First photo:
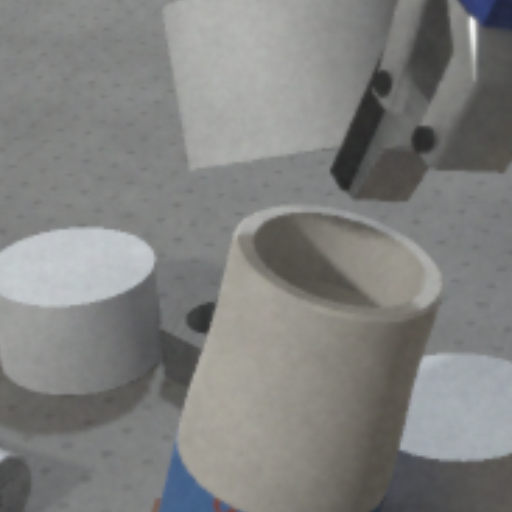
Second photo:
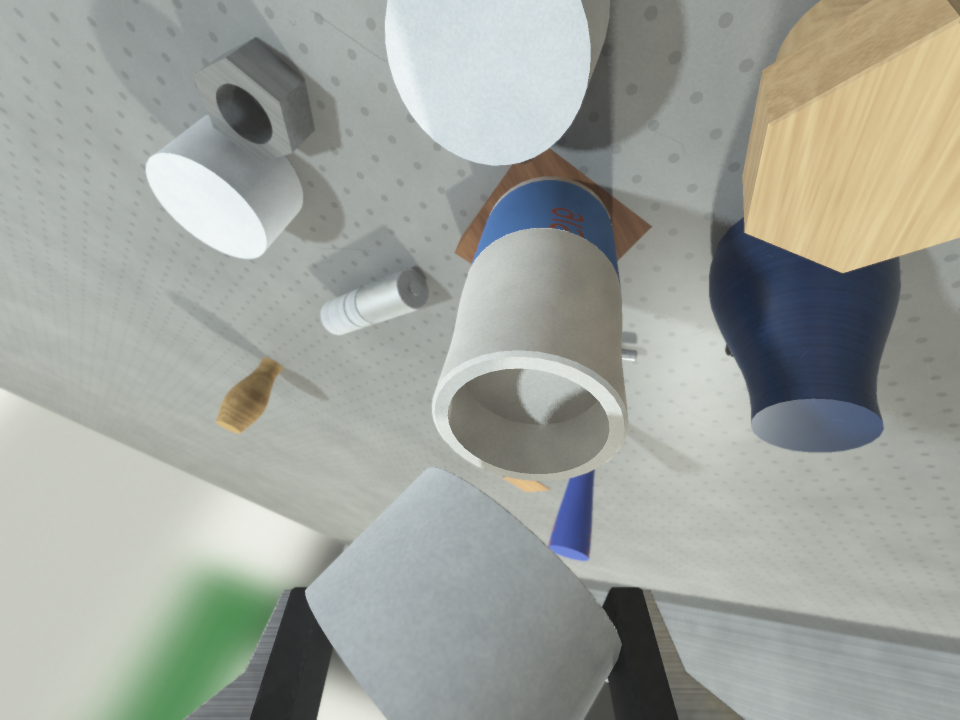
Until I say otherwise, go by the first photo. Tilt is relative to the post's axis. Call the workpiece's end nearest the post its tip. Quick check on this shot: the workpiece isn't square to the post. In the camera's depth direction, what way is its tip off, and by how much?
Toward the camera, 23°
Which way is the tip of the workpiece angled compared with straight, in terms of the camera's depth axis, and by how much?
Toward the camera, 23°
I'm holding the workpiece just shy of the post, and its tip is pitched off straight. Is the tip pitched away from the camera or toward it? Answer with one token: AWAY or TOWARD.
TOWARD
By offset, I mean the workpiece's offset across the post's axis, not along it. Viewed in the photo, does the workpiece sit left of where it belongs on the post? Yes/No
Yes
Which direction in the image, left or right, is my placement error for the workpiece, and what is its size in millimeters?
Left, 10.0 mm
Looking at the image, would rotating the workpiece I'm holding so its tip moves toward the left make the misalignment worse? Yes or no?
No
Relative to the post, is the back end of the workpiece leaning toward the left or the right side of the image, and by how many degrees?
Toward the left side, 24 degrees
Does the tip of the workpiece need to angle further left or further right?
Further left
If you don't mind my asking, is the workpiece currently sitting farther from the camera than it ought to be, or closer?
closer
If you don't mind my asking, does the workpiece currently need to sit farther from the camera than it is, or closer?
farther
